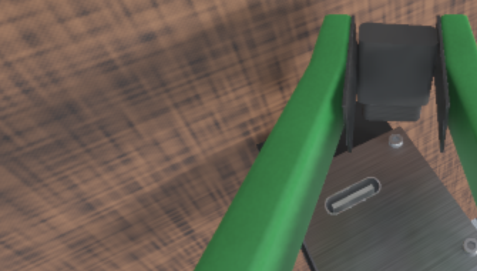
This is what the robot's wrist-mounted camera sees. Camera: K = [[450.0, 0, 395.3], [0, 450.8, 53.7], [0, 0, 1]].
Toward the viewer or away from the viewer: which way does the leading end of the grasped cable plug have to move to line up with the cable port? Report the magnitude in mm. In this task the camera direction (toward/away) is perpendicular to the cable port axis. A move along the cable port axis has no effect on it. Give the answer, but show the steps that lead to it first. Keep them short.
Tip at (390, 114), cable port at (353, 195)
Gap along the axis ≈ 24.8 mm
Pushed straight in, it lands at (390, 156)
Its miss has a component of 36.5 px away from the viewer
Scale that way ≈ 2.48 px/mm
Offset = 36.5 / 2.48 = 14.7 mm
Answer: toward, 14.7 mm

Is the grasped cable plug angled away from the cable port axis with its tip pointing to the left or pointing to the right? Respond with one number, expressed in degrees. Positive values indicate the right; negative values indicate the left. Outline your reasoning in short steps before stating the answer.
Tip at (390, 114)
30 mm back along its center line: (397, 45)
If it were straight, that would be at (392, 49)
The difference has a component of 5.7 px to the right
At about 3.46 px/mm, that's 5.7 / 3.46 = 1.6 mm
Its tail end leans asin(1.6 / 30) = 3° that way, so its tip points to the left
Answer: -3

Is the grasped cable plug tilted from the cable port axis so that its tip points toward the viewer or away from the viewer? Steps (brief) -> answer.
If it were straight, the grasped cable plug would be seen about 38° from end-on
It's seen about 42° from end-on
Its tail end leans 42 - 38 = 4° away from the viewer, so its tip points toward the viewer
Answer: toward

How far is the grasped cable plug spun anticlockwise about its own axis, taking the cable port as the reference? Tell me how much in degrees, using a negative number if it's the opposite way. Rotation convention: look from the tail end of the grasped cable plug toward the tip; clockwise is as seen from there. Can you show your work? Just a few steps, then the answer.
Across its tip, its midline runs from (361, 113) to (419, 116)
Matched to the cable port, that would run from (365, 125) to (415, 104)
So it's rolled about 31° clockwise
Answer: -31
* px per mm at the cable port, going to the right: 2.9
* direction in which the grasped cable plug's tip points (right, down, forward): [-0.07, 0.75, 0.65]
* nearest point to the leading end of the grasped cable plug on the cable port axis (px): (349, 154)
